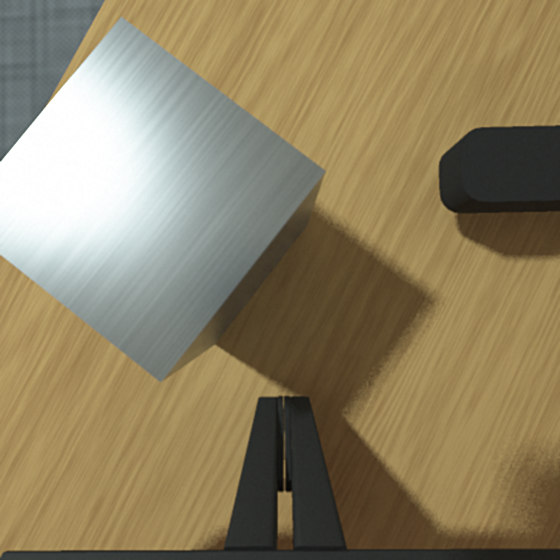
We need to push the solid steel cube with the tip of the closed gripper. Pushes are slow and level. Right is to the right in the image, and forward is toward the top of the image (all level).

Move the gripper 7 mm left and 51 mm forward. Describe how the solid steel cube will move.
It slides, and turns counterclockwise by about 20° (seen from above).

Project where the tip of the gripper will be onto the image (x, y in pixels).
(263, 249)

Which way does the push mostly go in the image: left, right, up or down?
up

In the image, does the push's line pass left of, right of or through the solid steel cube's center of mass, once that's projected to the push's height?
Right of it

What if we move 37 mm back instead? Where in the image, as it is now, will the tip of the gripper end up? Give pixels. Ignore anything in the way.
(283, 516)

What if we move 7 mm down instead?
(283, 395)
